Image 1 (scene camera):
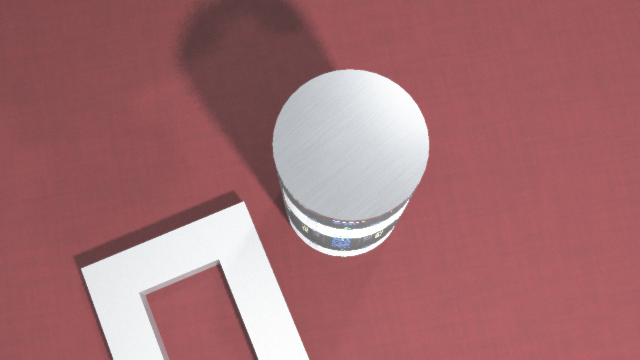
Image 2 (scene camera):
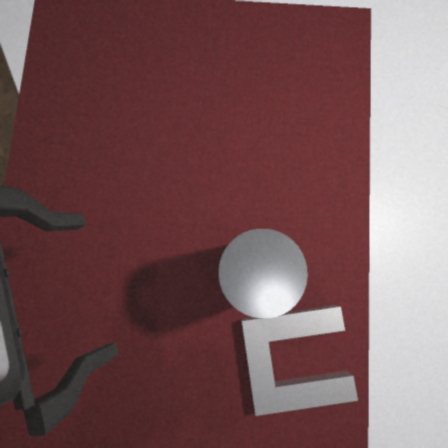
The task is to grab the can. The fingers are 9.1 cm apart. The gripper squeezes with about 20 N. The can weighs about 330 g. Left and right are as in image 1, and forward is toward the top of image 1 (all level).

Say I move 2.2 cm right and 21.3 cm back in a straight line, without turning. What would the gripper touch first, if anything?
The can
